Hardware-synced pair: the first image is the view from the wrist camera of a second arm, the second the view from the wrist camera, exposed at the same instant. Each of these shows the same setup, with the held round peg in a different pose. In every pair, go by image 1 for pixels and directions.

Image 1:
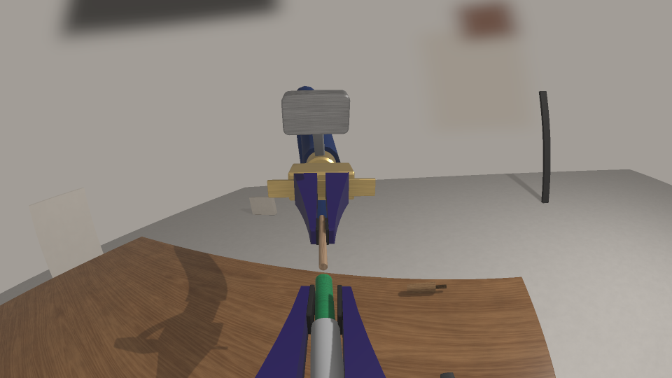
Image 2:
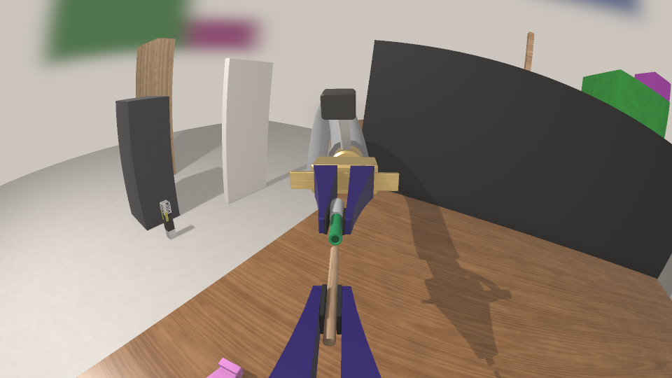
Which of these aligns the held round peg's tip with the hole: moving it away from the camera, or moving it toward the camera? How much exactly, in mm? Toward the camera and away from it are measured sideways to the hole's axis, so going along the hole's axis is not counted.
0.0 mm
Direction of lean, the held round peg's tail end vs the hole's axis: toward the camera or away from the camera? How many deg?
0.0 degrees
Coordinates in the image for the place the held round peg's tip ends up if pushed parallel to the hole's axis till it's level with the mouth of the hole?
(323, 280)
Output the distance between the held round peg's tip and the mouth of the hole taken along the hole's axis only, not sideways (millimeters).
11.9 mm

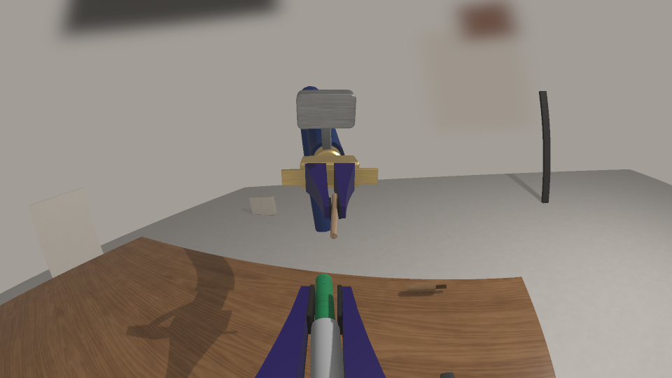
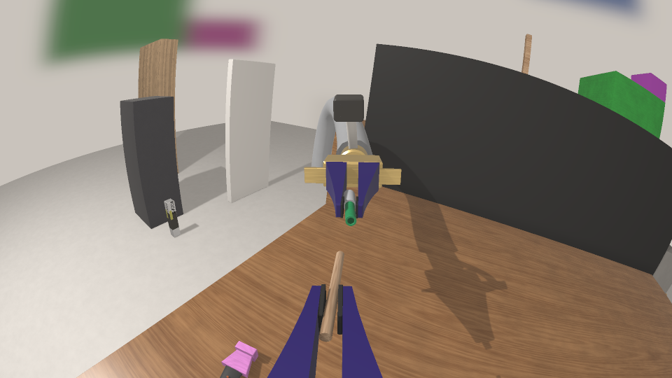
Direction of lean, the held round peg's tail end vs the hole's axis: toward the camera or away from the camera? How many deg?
Toward, 4.9 degrees
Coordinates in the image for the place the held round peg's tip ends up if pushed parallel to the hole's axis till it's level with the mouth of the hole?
(338, 279)
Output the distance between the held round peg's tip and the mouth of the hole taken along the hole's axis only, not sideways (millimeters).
47.0 mm

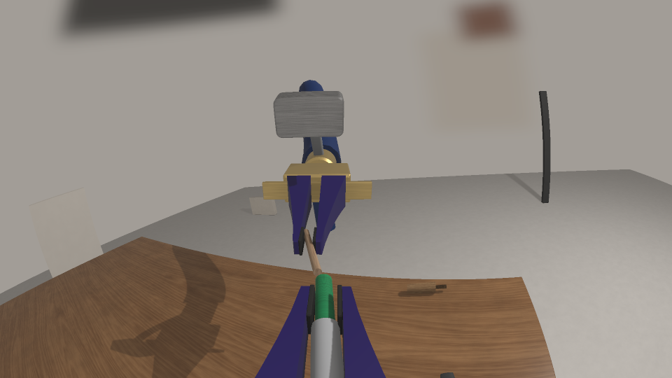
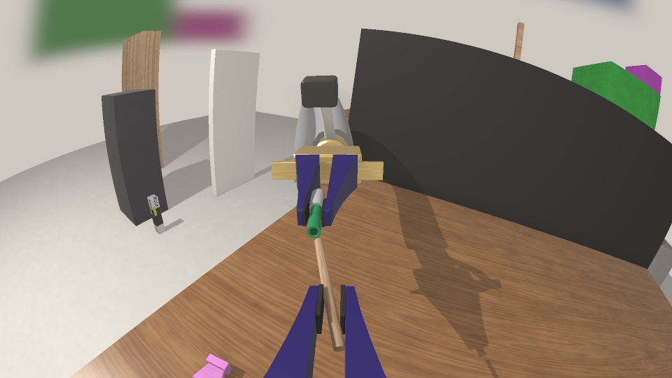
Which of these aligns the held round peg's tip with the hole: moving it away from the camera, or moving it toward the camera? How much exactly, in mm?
Toward, 1.2 mm
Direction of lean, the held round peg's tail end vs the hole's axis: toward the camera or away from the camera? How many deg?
Away, 7.7 degrees
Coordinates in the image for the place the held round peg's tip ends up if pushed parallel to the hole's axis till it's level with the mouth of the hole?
(317, 282)
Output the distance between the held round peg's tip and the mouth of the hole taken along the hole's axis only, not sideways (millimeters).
8.6 mm

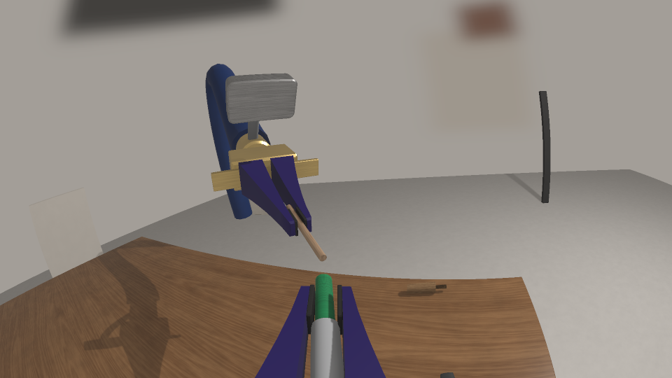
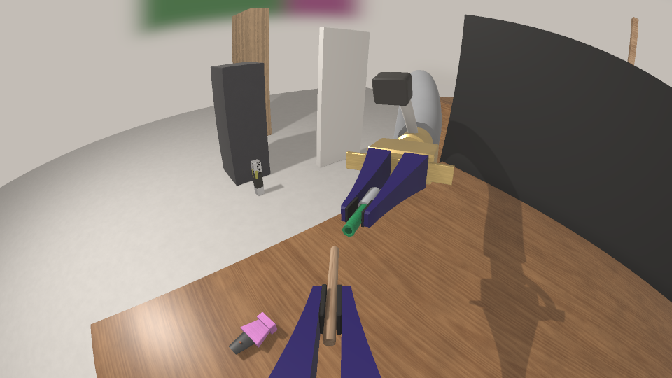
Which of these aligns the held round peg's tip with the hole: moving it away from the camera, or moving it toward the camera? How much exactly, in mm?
Away, 0.1 mm
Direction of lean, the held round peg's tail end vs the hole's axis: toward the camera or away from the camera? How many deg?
Toward, 7.5 degrees
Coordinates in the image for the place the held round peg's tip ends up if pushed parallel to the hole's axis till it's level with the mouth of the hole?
(323, 280)
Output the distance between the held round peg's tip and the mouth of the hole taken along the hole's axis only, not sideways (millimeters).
20.7 mm

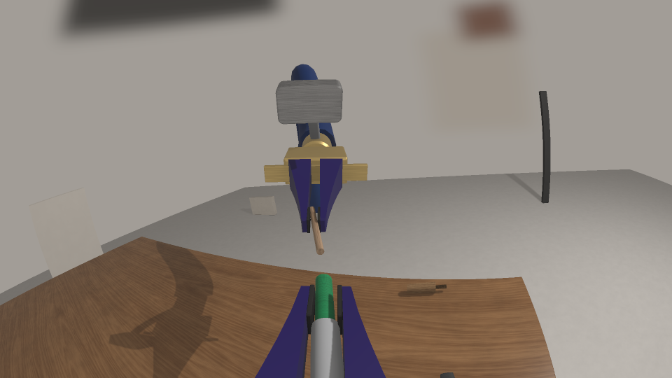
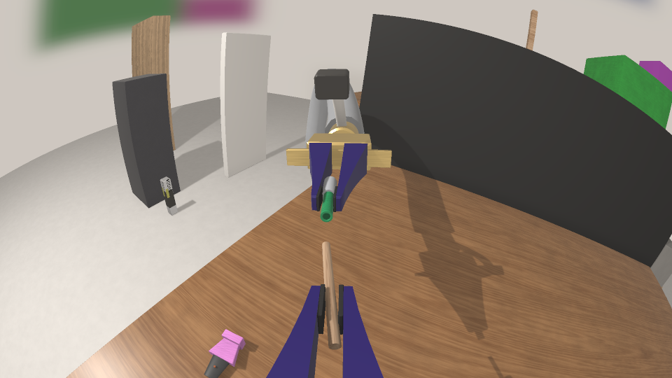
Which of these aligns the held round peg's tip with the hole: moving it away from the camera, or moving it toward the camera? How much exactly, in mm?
Toward, 1.1 mm
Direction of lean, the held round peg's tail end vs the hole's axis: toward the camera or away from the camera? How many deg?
Toward, 1.3 degrees
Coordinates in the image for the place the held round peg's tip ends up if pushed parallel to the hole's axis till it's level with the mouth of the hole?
(320, 282)
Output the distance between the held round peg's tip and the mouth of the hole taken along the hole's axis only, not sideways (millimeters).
29.7 mm
